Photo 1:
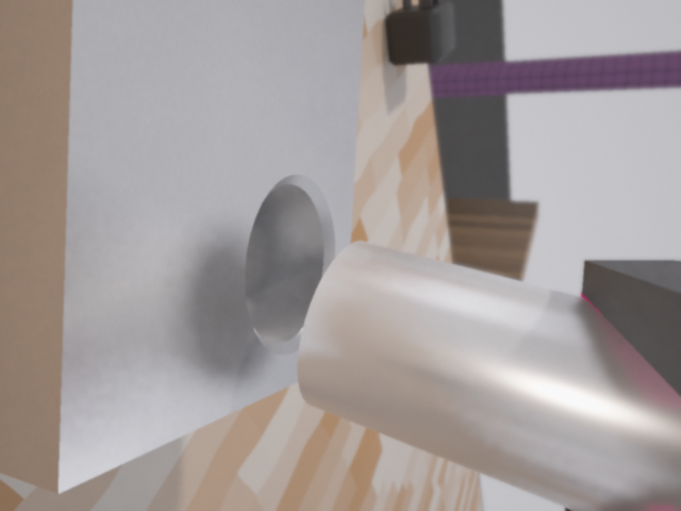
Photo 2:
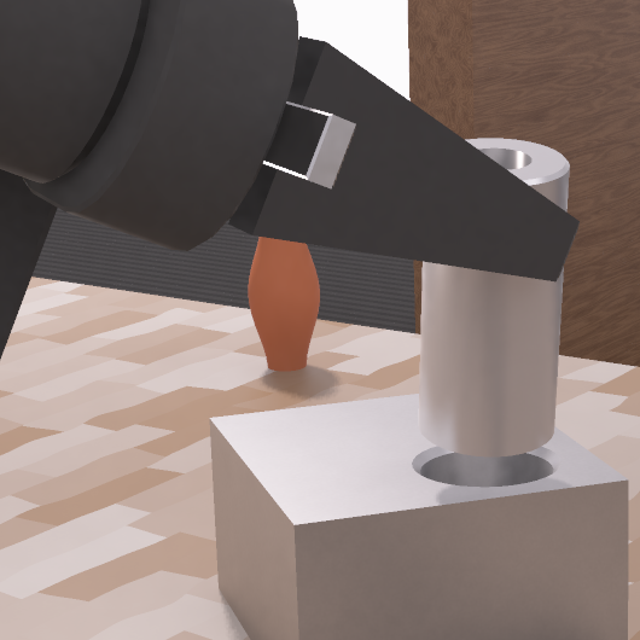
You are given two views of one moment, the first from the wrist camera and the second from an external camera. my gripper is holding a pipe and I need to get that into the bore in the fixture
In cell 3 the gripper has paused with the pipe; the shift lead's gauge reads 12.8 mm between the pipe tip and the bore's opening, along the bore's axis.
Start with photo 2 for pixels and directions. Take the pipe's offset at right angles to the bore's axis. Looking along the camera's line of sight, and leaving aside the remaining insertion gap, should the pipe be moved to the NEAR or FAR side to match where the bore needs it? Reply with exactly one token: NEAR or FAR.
FAR

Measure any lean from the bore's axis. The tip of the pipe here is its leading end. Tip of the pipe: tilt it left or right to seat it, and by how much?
Right by 3°

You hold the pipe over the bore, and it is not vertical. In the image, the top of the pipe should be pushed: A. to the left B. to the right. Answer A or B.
A

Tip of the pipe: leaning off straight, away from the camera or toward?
Away

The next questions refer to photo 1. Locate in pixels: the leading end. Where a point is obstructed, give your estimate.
(342, 323)

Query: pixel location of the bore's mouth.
(296, 264)

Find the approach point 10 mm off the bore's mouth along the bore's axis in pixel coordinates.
(340, 269)

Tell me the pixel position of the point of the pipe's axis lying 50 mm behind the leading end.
(625, 415)

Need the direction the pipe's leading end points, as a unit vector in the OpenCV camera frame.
[-0.88, -0.24, 0.41]

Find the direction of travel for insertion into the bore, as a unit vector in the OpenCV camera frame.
[-0.90, -0.08, 0.42]

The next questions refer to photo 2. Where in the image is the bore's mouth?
(486, 462)

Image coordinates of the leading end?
(486, 425)

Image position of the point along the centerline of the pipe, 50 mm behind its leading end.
(494, 229)

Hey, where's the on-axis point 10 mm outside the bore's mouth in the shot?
(486, 423)

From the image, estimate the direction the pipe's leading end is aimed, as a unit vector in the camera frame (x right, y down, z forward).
[-0.02, 0.92, 0.40]

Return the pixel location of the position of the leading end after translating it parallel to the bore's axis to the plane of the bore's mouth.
(487, 476)

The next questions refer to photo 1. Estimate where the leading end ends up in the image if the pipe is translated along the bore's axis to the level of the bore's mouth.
(284, 315)

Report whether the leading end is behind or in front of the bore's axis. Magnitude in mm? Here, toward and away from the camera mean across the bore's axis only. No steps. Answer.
In front, 2.1 mm

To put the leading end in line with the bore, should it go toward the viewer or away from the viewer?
Away
